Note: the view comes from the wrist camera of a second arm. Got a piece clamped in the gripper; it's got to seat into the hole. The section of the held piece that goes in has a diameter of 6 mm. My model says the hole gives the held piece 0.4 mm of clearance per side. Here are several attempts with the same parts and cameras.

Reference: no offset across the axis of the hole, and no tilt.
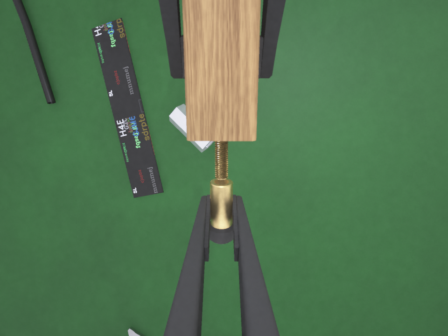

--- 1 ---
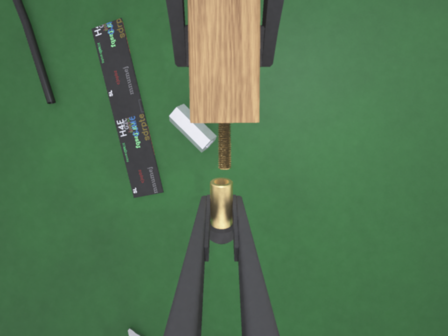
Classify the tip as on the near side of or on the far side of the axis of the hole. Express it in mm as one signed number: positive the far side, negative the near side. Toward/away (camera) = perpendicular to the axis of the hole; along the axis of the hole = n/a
0
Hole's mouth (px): [221, 181]
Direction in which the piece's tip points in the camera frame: [0.01, 0.97, 0.23]

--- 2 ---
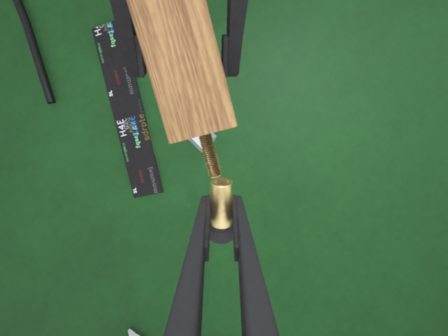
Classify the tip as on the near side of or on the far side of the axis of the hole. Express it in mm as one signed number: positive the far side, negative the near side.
-3
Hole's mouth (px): [221, 181]
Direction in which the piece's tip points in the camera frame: [0.24, 0.93, 0.29]

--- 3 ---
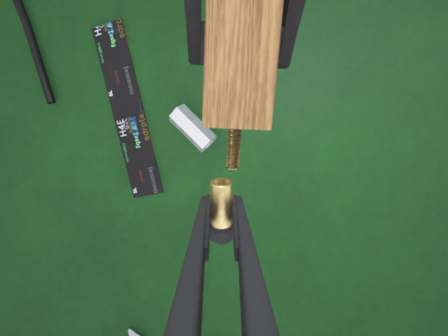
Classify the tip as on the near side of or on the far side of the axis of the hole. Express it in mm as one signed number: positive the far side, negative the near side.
2
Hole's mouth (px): [221, 181]
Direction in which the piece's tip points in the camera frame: [-0.04, 0.93, 0.36]

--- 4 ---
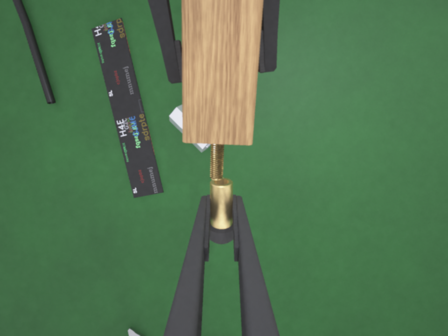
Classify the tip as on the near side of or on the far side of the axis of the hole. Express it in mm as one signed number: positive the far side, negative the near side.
0
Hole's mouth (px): [221, 181]
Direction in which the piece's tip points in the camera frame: [-0.04, 0.91, 0.42]

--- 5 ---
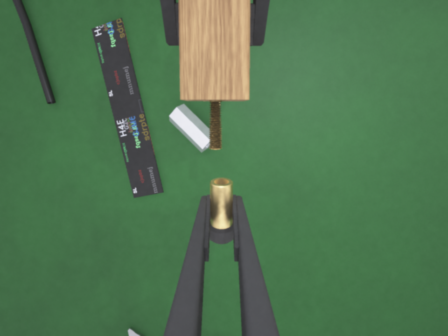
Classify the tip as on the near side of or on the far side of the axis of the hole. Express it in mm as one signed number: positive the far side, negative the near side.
3
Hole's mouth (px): [221, 181]
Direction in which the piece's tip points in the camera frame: [0.00, 0.97, 0.22]

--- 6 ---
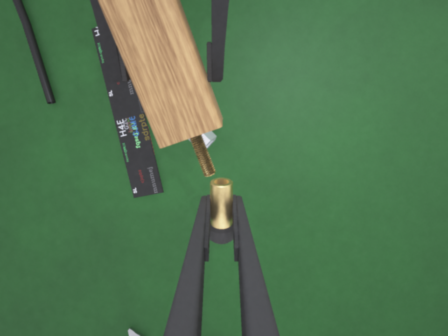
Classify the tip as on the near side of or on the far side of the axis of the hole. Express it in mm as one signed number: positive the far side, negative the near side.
2
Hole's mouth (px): [221, 181]
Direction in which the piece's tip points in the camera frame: [0.33, 0.89, 0.30]

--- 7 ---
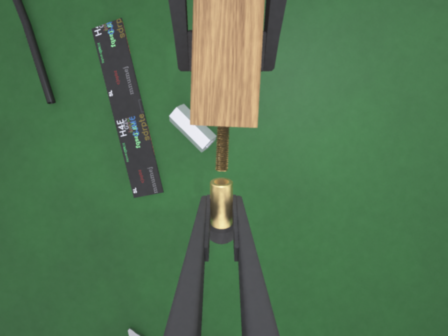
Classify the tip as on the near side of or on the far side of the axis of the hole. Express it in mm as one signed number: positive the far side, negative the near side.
2
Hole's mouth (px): [221, 181]
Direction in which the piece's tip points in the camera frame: [-0.04, 0.97, 0.24]
